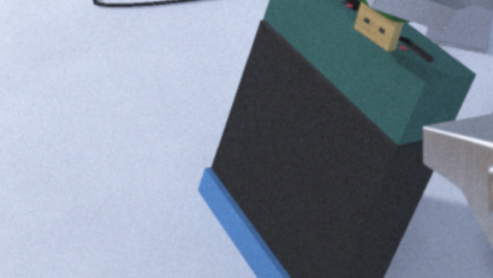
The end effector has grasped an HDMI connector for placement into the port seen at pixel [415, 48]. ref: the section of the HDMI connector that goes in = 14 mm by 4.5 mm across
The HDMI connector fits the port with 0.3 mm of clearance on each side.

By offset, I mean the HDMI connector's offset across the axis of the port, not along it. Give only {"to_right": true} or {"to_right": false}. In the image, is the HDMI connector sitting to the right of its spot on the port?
{"to_right": false}

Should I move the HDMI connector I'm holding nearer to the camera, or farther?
I should move it farther.

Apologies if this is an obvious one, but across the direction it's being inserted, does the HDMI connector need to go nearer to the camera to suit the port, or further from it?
further

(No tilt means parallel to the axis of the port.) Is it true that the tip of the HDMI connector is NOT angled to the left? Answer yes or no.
yes

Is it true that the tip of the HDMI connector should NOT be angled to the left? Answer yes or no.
no
